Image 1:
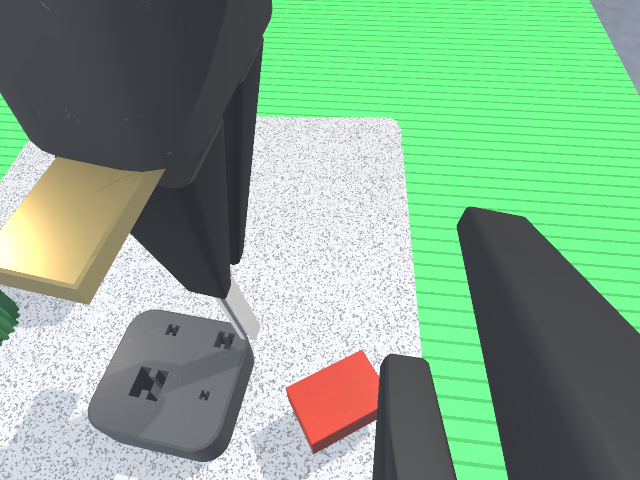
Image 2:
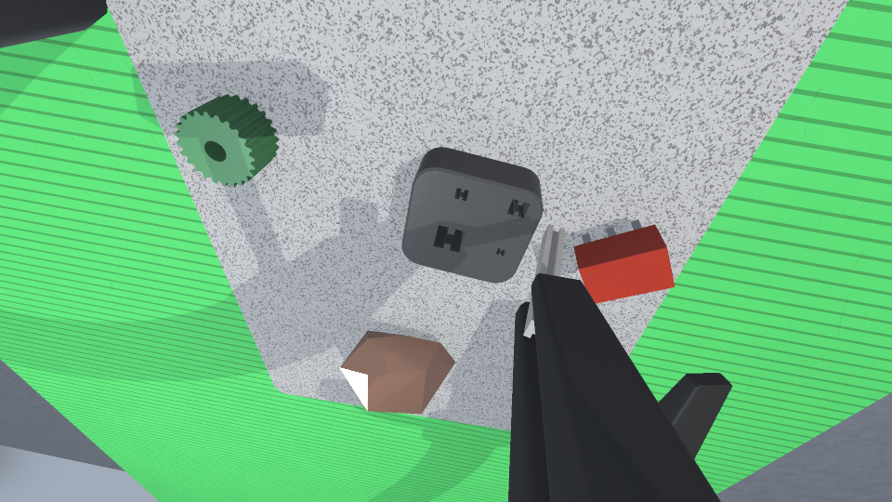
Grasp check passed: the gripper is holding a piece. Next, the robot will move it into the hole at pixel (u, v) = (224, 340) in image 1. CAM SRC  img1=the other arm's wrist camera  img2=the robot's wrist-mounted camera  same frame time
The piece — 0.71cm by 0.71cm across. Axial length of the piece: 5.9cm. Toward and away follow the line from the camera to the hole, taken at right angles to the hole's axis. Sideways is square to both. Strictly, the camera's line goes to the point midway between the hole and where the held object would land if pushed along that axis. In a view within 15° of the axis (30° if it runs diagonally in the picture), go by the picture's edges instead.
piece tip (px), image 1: x=251, y=332
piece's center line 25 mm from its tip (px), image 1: x=231, y=300
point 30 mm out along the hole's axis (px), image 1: x=210, y=309
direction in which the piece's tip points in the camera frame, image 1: [0.21, 0.66, 0.72]
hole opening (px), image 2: x=518, y=209
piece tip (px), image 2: x=553, y=233
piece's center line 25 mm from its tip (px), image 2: x=548, y=266
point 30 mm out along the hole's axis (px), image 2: x=519, y=251
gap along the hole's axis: 13.0 mm
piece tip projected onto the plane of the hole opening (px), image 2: x=551, y=216
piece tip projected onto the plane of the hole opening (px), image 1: x=255, y=344
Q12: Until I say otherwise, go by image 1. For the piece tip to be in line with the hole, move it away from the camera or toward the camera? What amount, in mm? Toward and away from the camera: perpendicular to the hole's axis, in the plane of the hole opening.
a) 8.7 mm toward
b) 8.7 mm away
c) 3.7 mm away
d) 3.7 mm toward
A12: b
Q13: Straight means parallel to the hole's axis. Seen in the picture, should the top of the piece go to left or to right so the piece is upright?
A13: right
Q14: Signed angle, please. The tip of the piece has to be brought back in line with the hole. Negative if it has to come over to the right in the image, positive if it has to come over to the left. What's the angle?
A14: 6.7°
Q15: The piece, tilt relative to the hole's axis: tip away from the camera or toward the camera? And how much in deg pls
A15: toward, 9.5°
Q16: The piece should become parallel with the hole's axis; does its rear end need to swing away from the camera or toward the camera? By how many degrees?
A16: toward, 9.5°
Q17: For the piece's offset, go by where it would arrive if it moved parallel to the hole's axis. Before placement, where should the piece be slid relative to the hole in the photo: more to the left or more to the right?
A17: It should be slid more to the left.
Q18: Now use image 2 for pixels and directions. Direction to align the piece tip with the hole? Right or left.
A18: left
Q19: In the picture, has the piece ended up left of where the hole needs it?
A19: No
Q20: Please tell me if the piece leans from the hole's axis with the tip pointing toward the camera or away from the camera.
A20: away
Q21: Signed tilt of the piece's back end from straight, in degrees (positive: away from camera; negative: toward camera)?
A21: -7.8°
